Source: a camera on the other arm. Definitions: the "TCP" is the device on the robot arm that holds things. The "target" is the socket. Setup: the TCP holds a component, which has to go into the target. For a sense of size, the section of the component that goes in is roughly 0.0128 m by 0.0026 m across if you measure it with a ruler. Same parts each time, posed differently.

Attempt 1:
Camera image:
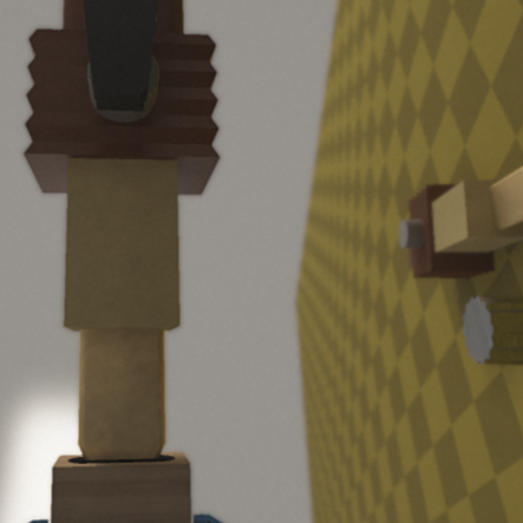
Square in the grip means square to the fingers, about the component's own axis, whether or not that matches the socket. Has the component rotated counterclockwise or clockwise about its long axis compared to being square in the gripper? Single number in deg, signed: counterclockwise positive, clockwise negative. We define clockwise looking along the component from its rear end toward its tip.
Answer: 0
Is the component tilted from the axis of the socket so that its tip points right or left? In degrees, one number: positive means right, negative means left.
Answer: 0
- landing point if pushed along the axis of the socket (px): (121, 459)
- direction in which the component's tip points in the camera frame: [0.01, 0.98, -0.19]

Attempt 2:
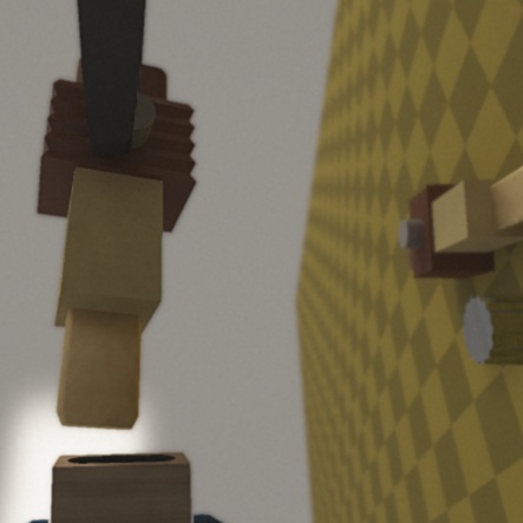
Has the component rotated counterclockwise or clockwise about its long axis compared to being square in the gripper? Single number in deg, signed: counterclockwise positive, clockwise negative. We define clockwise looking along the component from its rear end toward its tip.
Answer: 10
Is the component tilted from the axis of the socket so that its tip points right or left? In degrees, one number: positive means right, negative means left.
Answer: -3
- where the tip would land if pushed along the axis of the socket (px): (96, 455)
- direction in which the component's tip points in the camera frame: [-0.01, 0.87, -0.50]

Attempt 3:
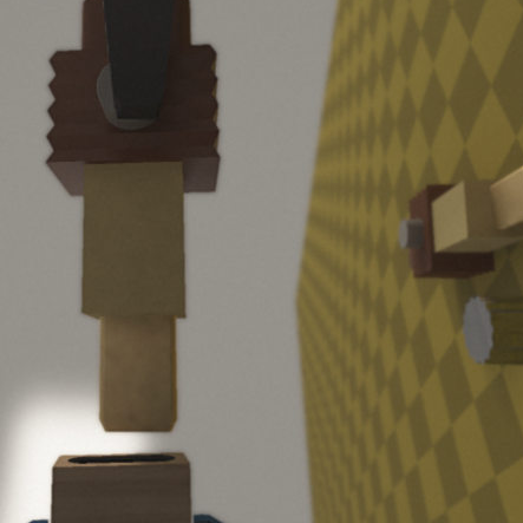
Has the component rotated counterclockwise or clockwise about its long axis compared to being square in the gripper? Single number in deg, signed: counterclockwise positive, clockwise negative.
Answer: -8
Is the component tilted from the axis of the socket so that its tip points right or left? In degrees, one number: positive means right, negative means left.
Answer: 0
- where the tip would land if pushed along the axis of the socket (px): (138, 448)
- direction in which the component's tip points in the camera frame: [0.01, 0.98, -0.19]
